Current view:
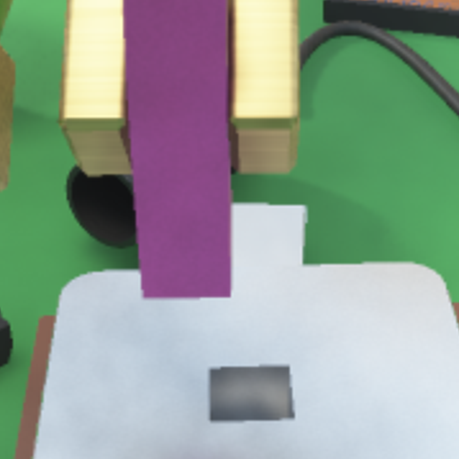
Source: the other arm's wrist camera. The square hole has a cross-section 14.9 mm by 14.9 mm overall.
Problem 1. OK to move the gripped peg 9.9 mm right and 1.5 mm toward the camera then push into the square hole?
Not yet. Turn the gripped peg 2° counterclockwise, as seen from its top. Then make that move, and guide it straight in.
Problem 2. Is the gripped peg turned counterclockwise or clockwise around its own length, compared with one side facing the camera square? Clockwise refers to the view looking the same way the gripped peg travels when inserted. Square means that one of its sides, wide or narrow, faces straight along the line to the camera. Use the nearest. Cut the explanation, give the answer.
clockwise
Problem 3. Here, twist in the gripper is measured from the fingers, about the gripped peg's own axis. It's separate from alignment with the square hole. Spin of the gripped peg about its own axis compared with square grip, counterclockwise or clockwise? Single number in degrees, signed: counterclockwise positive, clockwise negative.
0
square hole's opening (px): [250, 392]
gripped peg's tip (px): [188, 272]
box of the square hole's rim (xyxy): [208, 364, 295, 422]
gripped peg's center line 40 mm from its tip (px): [179, 50]
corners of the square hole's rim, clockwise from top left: [208, 367], [289, 364], [295, 419], [209, 422]
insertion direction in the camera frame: [-0.02, 0.83, 0.56]
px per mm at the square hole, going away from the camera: 3.7
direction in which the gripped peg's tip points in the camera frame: [-0.02, 0.83, 0.56]
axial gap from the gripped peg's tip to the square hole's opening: 25.7 mm
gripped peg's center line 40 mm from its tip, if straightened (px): [179, 50]
